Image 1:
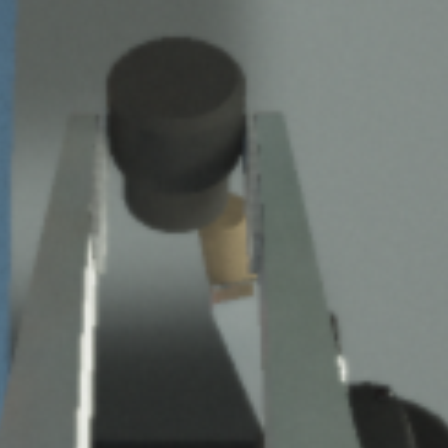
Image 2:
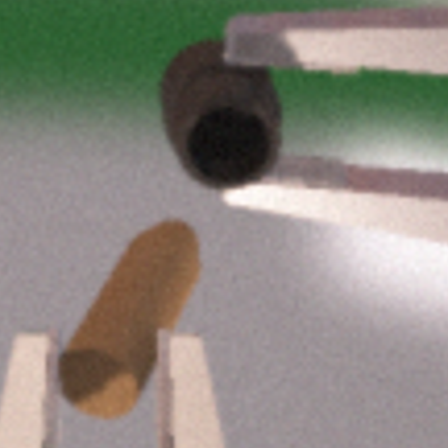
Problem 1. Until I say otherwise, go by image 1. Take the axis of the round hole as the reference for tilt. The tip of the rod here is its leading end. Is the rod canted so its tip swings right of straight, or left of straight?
Left

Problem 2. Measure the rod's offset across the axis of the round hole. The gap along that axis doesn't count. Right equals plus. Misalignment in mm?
8.2 mm

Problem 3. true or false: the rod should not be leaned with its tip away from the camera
false

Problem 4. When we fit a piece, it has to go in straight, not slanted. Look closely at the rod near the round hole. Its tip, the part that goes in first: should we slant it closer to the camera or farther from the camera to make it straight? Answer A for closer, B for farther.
B

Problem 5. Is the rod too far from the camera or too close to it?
Too far from the camera, by 8.8 mm.
